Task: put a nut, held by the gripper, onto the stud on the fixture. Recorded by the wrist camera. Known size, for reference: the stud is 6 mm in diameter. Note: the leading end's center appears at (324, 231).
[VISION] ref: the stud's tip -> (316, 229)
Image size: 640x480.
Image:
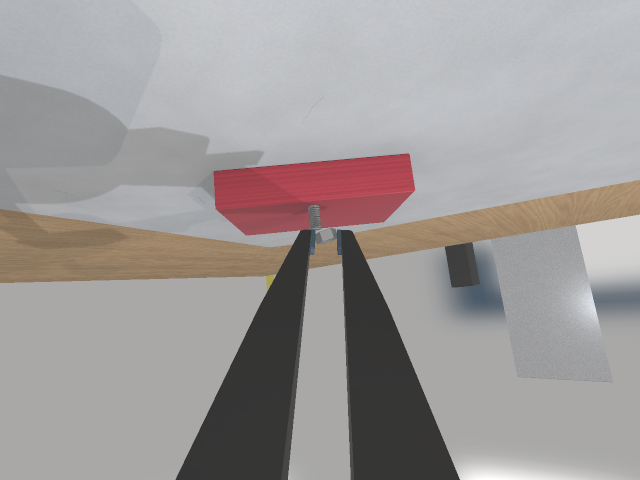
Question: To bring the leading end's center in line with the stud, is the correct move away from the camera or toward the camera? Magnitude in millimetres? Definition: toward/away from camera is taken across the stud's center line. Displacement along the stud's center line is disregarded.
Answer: Unclear from this view: somewhere between 4.0 mm toward and 7.0 mm away. I'd look again from closer, or from another side.
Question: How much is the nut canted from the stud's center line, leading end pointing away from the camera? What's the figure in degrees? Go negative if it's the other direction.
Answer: -0.6
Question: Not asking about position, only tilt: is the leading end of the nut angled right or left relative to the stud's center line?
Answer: left
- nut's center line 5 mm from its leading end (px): (327, 241)
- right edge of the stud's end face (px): (321, 229)
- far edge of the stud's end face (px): (316, 230)
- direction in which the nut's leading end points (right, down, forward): [-0.31, -0.94, 0.15]
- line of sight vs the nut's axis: 80.1 degrees
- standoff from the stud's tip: 2.5 mm
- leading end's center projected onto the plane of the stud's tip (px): (324, 226)
